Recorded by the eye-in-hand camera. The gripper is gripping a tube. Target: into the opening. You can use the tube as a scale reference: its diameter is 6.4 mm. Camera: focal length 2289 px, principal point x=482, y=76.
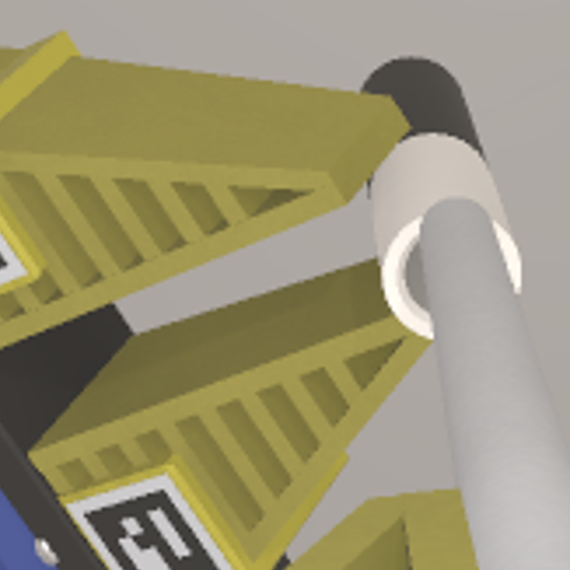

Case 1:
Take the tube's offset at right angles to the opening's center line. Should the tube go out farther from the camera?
Yes

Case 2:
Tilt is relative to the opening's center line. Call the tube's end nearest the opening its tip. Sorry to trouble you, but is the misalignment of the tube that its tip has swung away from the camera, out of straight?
Yes

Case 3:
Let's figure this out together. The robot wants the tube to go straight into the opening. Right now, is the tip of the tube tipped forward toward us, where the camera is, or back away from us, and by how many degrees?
Back away from us, 8 degrees.

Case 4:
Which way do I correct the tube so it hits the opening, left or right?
left

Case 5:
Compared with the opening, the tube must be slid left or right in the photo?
Left

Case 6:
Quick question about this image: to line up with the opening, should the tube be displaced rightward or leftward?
It should be displaced leftward.
